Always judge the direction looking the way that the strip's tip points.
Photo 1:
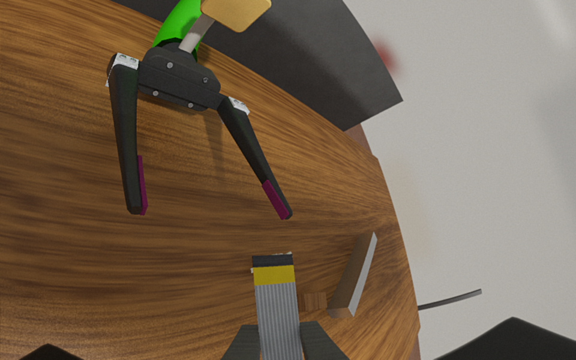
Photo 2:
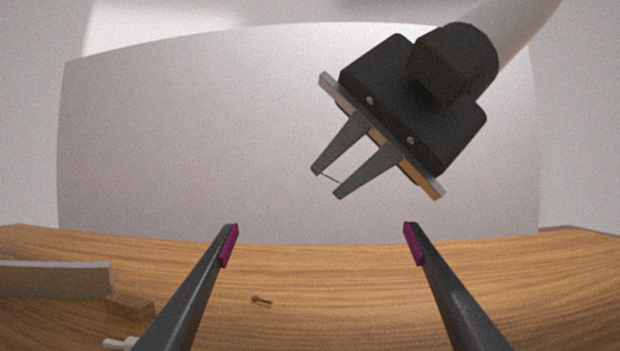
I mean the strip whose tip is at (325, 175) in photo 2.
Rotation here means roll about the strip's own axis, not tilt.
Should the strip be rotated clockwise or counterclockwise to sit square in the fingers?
counterclockwise

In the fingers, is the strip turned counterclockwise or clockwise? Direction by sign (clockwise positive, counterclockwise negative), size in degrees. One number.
18.4
